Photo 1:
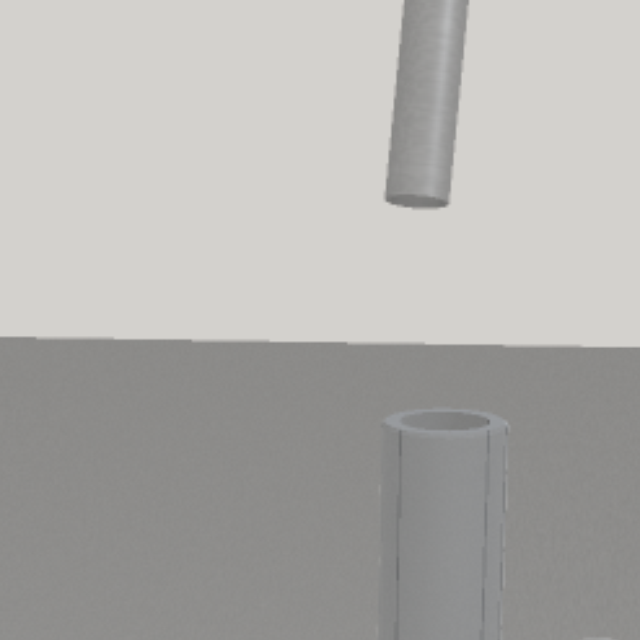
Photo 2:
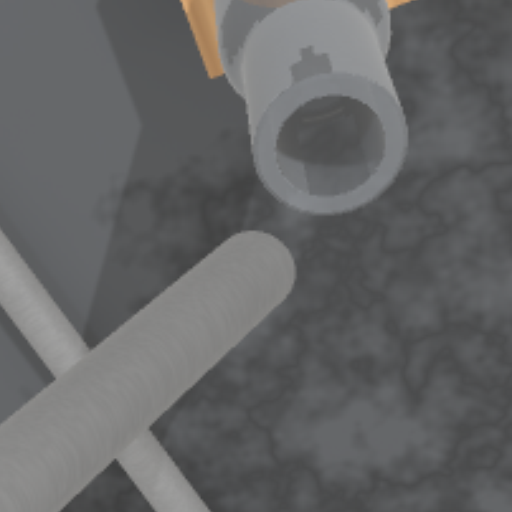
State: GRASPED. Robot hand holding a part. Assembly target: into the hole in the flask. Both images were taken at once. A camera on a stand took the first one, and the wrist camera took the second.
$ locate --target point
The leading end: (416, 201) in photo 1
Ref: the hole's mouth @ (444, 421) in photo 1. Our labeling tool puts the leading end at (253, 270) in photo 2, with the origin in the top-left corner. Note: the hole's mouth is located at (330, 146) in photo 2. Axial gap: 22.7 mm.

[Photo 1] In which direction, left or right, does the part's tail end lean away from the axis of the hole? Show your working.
Leading end at (416, 201)
20 mm back along its center line: (434, 20)
If it were straight, that would be at (420, 13)
The difference has a component of 13.4 px right
At about 9.35 px/mm, that's 13.4 / 9.35 = 1.4 mm
Its tail end leans asin(1.4 / 20) = 4° that way, so its leading end points left
=> right
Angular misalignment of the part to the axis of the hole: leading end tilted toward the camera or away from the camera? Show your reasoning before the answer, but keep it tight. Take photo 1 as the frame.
If it were straight, the part would be seen about 82° from end-on
It's seen about 102° from end-on
Its tail end leans 102 - 82 = 20° away from the camera, so its leading end points toward the camera
=> toward
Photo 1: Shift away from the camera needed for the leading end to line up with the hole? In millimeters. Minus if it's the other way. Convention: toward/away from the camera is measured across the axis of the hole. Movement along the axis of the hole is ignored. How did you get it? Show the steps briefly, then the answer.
Photo 1: leading end at (416, 201), hole at (444, 421)
Photo 2: leading end at (253, 270), hole at (330, 146)
Let g be the gap along the axis, d the offset away from photo 1's camera, and s the offset to the right in photo 1
s ≈ -3.6 mm
In photo 1 it looks 23.8 mm out along the axis: 0.98 g + 0.21 d = 23.8
In photo 2 it looks -8.2 mm across the axis (right is positive): -0.98 d + 0.21 s = -8.2
Solving: g = 22.7 mm, d = 7.6 mm
=> -7.6
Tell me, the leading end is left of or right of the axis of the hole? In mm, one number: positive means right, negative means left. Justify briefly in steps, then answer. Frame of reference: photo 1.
Leading end at (416, 201), hole at (444, 421)
Gap along the axis ≈ 22.7 mm
Pushed straight in, it lands at (412, 405)
Its miss has a component of 32.9 px left
Scale that way ≈ 9.17 px/mm
Offset = 32.9 / 9.17 = 3.6 mm
=> -3.6
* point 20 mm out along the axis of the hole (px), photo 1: (449, 236)
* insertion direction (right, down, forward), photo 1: [0.02, 0.95, 0.30]
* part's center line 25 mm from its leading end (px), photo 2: (151, 360)
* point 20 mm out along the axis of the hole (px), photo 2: (346, 213)
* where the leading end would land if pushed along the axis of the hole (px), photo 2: (245, 190)
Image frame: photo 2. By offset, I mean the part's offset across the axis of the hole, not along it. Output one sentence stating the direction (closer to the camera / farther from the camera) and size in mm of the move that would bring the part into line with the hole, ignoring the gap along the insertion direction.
Move it 2.5 mm closer to the camera.
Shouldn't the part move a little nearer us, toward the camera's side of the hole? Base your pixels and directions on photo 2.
Yes
